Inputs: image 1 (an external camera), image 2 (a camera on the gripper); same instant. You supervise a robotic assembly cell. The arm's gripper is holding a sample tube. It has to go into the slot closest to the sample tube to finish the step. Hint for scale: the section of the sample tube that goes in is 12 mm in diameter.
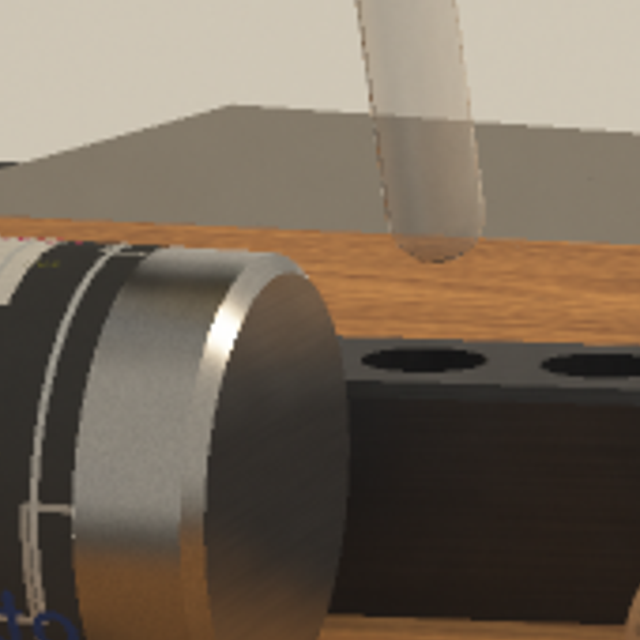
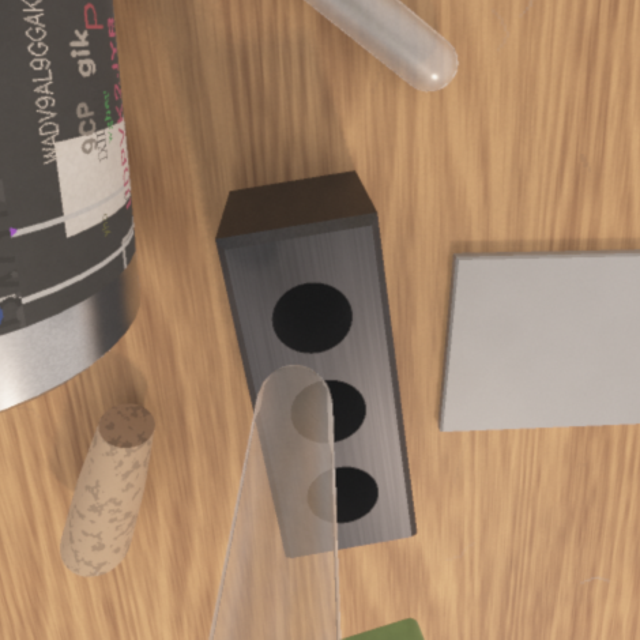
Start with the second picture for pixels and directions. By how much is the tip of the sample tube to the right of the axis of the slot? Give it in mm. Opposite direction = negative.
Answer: -3.9
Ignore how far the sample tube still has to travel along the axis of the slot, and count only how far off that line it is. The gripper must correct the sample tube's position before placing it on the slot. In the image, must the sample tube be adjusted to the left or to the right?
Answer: To the right
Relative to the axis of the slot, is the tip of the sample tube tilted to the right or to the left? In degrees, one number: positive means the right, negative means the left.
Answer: +4
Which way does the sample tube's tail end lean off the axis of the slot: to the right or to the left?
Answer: Left
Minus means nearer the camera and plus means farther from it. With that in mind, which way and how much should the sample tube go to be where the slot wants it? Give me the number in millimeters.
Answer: -3.2 mm
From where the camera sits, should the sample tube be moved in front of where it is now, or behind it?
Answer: in front
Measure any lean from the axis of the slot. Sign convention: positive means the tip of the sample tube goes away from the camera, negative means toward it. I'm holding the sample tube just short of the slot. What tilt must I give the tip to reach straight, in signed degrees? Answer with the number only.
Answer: -7
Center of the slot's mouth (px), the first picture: [424, 359]
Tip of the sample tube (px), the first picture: [442, 260]
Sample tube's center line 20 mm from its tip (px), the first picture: [420, 102]
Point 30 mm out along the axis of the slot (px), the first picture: [424, 121]
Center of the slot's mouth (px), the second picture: [312, 318]
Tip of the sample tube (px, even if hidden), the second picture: [296, 383]
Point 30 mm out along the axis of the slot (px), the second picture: [327, 448]
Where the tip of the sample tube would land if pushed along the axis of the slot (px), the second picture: [293, 334]
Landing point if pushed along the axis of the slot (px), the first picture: [442, 367]
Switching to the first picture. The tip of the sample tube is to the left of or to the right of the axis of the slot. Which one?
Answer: Right
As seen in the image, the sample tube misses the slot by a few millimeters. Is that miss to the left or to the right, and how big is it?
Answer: To the right, 2.2 mm
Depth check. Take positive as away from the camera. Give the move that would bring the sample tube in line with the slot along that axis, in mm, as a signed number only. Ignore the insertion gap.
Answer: +4.6
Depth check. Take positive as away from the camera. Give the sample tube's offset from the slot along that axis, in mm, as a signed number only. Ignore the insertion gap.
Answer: -4.6
